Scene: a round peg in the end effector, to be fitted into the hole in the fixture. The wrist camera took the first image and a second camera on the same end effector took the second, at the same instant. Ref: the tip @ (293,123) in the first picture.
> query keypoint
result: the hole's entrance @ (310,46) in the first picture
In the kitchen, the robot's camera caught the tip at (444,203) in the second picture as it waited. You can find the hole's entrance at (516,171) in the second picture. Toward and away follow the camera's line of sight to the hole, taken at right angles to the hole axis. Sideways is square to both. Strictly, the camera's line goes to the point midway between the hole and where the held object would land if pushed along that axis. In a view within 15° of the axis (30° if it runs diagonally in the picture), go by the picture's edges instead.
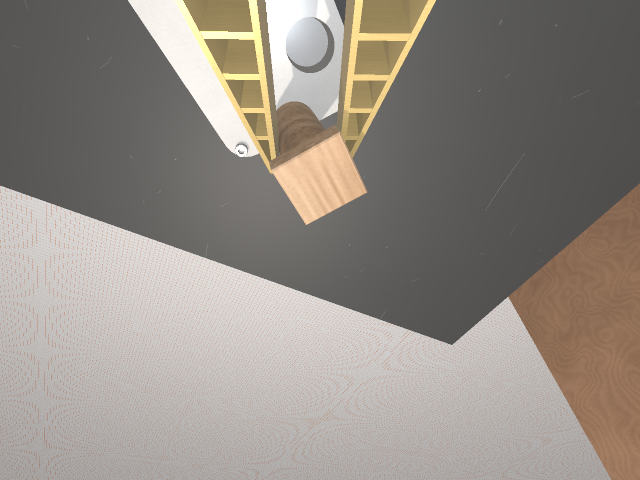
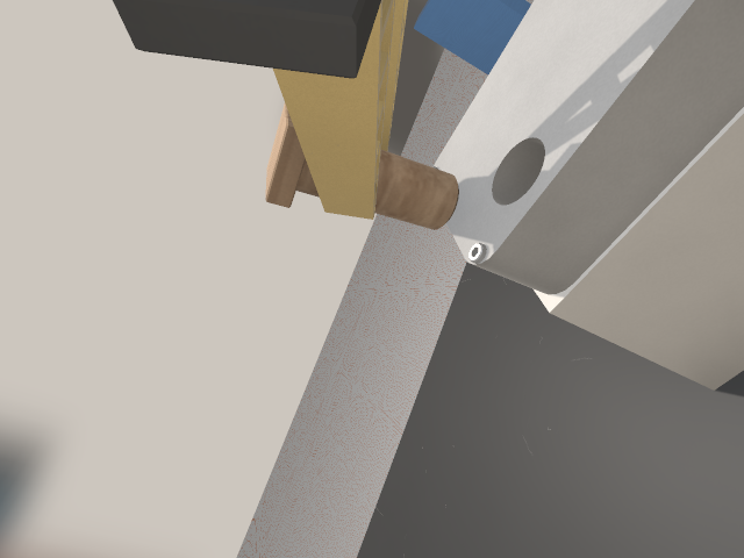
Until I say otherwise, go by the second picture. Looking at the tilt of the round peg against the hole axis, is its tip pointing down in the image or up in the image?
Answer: Up
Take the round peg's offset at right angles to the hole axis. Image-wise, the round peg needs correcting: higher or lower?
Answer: Higher
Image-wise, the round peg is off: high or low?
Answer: Low
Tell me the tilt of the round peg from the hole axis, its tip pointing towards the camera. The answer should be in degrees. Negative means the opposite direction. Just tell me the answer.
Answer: -3
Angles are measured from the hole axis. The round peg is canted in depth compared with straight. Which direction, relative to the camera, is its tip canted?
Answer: Away from the camera
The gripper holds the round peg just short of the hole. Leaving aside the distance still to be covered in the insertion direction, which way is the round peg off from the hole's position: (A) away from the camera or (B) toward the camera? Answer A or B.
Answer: A
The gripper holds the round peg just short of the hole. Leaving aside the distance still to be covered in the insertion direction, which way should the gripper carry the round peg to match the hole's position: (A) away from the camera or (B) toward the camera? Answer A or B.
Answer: B
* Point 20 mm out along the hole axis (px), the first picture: (314,50)
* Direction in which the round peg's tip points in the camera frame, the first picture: [-0.21, -0.57, 0.79]
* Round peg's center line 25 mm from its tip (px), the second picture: (382,183)
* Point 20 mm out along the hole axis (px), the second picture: (462,142)
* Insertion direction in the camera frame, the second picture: [0.88, 0.31, 0.36]
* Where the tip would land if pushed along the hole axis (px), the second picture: (451,206)
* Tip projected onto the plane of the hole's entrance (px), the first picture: (293,122)
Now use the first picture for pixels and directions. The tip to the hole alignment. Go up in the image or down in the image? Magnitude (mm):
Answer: 31 mm up
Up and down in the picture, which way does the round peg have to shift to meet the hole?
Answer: Up
